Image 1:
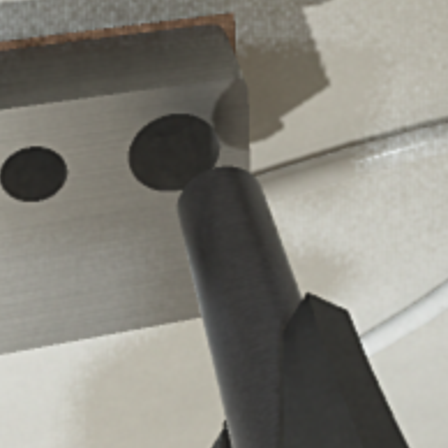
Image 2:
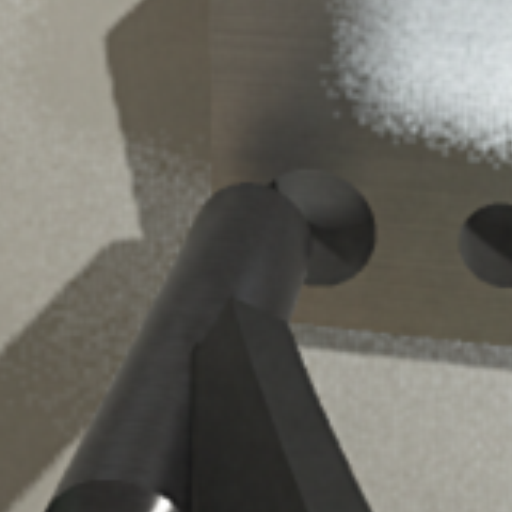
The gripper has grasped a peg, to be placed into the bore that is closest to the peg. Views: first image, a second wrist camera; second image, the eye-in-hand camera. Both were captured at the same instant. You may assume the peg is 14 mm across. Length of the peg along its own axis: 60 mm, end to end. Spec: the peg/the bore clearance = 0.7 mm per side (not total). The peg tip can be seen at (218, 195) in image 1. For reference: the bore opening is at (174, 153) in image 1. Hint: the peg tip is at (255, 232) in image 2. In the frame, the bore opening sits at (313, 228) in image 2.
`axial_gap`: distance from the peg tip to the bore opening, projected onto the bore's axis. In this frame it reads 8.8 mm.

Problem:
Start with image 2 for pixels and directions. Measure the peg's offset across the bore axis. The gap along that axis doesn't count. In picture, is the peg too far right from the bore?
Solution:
No

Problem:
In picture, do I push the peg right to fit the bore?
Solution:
Yes

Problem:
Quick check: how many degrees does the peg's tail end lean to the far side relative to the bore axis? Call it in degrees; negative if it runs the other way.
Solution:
0.0

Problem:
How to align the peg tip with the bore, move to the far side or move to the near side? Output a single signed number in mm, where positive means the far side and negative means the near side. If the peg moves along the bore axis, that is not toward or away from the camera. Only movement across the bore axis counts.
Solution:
1.1
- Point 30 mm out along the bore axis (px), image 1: (206, 278)
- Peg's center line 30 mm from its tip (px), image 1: (260, 334)
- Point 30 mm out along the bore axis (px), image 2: (271, 357)
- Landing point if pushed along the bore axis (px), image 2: (268, 200)
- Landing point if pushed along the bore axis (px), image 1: (208, 163)
